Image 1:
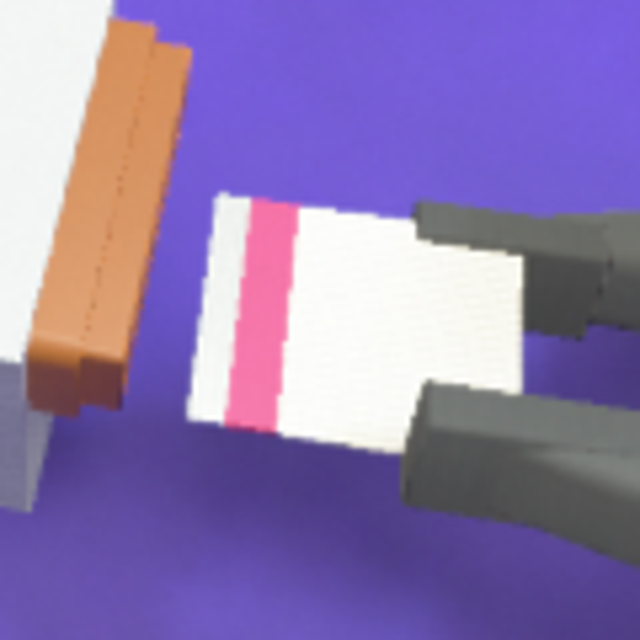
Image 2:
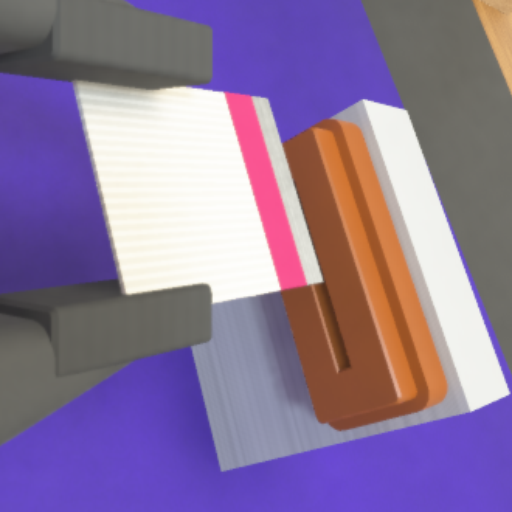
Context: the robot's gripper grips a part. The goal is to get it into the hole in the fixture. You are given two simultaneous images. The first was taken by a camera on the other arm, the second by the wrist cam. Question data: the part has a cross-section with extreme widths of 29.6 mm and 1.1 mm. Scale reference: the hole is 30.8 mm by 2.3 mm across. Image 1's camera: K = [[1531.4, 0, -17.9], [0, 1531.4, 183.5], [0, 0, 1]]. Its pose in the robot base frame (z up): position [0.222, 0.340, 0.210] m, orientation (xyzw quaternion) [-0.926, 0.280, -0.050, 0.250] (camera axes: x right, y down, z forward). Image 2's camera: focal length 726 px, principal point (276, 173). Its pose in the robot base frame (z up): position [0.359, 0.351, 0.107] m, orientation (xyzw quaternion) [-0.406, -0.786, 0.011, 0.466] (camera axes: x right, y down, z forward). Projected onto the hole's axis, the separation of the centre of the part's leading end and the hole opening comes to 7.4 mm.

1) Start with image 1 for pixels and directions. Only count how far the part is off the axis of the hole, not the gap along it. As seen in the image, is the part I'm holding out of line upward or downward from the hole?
downward

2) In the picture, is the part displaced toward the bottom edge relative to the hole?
Yes

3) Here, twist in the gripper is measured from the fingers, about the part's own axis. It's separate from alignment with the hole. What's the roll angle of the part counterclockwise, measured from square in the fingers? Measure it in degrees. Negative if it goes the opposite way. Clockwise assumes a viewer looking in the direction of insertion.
21

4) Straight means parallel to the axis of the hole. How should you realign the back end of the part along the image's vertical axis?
Tilt it down

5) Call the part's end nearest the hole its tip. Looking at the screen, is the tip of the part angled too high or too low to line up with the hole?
Too low

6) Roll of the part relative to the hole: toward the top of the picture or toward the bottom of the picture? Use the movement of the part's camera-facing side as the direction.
up

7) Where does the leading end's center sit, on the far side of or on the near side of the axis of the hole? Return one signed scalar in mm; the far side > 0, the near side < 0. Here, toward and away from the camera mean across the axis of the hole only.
-10.4

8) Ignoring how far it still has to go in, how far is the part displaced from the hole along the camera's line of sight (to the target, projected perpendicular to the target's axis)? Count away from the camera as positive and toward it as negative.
-10.4 mm
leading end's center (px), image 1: (203, 303)
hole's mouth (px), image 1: (157, 226)
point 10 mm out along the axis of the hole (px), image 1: (237, 241)
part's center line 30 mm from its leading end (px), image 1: (464, 342)
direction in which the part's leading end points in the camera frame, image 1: [-0.98, -0.14, 0.14]
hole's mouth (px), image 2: (315, 272)
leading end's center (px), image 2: (291, 188)
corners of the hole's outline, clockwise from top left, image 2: (283, 186), (293, 181), (349, 366), (338, 370)
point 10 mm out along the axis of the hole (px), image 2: (275, 275)
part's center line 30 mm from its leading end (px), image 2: (141, 189)
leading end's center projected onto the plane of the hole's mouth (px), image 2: (320, 190)
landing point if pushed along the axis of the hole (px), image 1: (141, 290)
